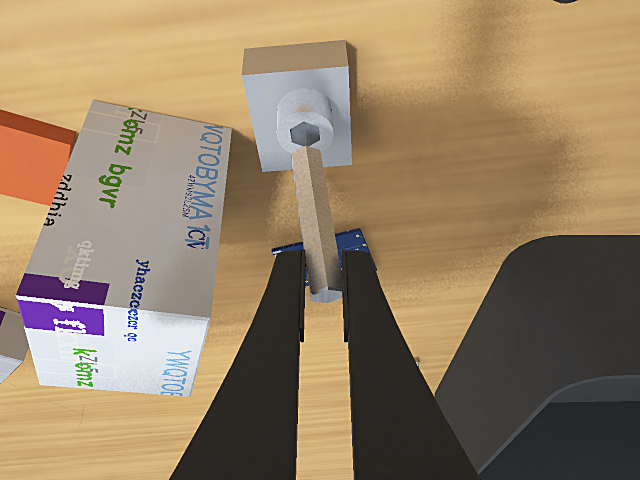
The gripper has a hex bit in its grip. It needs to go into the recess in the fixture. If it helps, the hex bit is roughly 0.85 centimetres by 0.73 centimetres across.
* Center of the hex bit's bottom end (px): (305, 155)
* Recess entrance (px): (305, 134)
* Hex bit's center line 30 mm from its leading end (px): (321, 257)
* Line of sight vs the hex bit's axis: 51°
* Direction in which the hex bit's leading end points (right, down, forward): [-0.13, -0.86, 0.49]
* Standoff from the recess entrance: 11 mm
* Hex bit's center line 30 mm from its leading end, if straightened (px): (308, 246)
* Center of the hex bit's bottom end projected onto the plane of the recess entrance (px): (304, 128)
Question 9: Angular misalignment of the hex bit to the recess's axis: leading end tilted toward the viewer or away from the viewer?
Toward
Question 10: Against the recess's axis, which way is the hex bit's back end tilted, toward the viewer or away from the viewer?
Away
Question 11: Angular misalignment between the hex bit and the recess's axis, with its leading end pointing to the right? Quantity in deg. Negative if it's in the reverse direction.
-6
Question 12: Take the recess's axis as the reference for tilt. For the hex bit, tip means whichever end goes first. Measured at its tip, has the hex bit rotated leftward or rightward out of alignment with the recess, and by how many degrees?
Leftward, 6°
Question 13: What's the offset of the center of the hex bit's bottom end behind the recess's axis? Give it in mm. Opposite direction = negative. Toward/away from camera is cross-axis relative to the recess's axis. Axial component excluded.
-2
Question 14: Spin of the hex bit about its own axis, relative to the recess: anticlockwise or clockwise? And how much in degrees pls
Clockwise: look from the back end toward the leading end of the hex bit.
Clockwise, 4°
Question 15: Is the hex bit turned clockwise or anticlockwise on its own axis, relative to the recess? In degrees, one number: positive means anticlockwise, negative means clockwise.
-4
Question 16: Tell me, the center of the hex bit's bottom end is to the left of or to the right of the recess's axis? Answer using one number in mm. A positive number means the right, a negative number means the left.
0
